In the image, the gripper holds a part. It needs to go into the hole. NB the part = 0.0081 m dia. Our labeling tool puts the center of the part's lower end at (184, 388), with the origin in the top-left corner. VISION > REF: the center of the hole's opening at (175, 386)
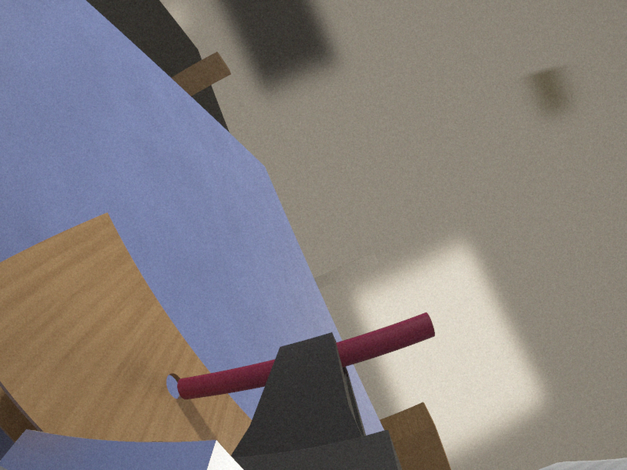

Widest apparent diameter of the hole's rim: 27 px
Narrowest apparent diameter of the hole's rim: 16 px
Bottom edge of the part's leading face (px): (187, 399)
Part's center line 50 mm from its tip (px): (315, 361)
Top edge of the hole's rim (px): (171, 373)
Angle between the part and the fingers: 90.0°
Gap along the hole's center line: 3 mm
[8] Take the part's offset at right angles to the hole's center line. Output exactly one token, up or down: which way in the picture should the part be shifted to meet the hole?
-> up
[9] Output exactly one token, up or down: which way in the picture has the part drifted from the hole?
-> down
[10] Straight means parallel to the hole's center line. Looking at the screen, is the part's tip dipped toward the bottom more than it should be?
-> No
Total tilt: 5.4°
